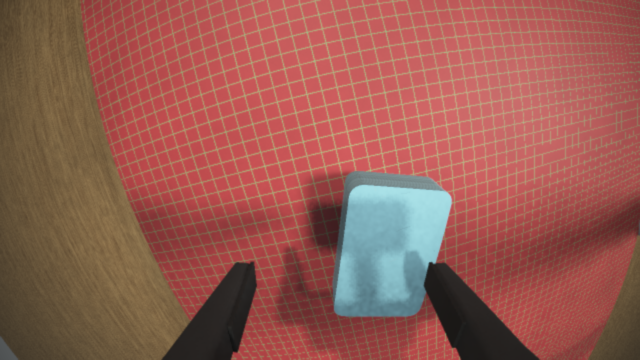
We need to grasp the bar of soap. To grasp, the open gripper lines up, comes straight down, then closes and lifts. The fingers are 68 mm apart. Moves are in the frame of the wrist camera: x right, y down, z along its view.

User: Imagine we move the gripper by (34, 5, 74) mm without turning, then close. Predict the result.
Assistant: It's held firmly, and lifts cleanly.

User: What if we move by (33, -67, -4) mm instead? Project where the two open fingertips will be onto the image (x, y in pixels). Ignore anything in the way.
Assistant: (342, 99) and (500, 112)

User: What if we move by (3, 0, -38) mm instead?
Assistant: (239, 315) and (477, 309)
